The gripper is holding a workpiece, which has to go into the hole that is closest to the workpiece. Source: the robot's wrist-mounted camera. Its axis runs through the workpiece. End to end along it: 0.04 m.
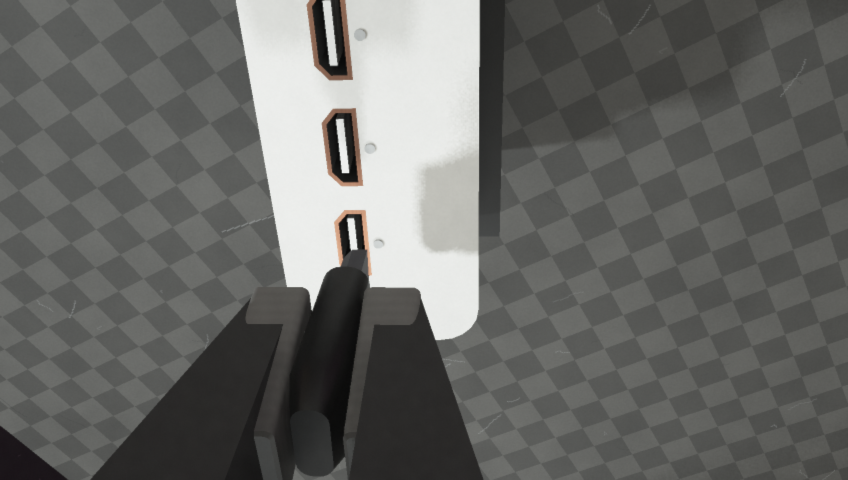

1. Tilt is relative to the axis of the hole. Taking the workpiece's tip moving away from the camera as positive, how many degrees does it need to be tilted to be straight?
-3°
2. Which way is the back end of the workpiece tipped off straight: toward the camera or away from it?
The back end is tipped toward the camera.
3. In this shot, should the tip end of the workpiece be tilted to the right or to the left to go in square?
It should be tilted to the left.
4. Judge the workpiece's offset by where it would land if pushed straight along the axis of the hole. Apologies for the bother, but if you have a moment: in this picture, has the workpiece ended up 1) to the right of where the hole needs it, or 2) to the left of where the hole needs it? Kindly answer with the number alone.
1
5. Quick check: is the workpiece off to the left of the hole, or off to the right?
It's off to the right.
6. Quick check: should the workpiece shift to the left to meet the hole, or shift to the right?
It should shift to the left.
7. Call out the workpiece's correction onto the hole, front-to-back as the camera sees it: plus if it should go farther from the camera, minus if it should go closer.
+3.1 mm
